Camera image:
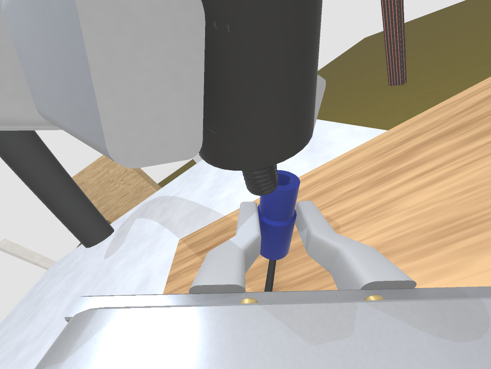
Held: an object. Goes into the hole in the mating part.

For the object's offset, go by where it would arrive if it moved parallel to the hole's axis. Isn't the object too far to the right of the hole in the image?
No
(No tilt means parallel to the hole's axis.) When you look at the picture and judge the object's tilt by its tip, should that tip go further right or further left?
The tip should go further left.
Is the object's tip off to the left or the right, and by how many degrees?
The right, 8.3°
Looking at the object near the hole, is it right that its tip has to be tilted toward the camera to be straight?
Yes
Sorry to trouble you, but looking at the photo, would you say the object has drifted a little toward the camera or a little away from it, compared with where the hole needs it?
toward
